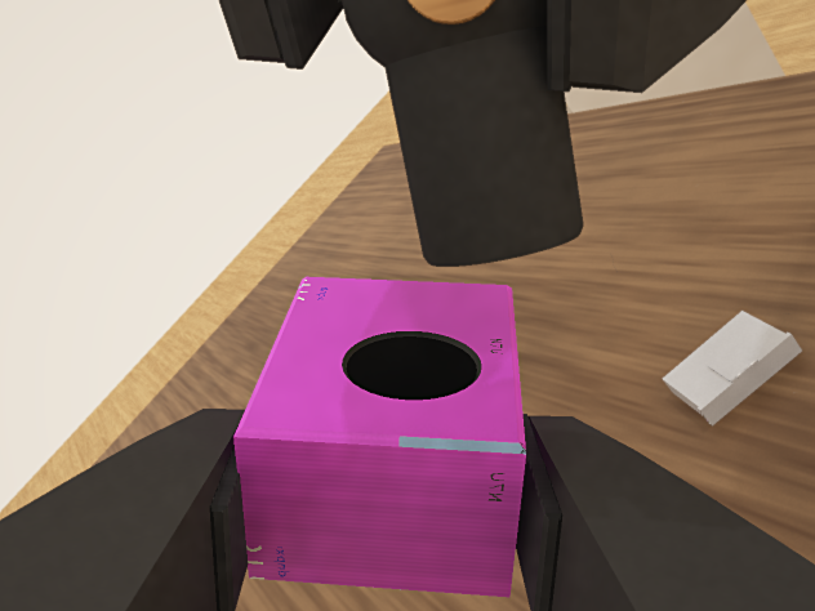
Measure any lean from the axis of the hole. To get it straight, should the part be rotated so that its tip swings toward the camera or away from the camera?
Away from the camera
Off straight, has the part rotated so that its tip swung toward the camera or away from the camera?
Toward the camera
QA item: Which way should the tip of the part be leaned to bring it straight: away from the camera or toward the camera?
The tip should be leaned 13° away from the camera.
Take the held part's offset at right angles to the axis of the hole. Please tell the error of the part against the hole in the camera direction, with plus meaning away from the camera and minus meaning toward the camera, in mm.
-13.5 mm
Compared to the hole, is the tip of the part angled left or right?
Right.
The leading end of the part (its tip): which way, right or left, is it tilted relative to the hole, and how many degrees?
Right, 14°
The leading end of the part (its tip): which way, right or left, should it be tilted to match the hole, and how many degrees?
Left, 14°
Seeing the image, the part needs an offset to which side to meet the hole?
The left
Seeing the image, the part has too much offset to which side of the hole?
The right
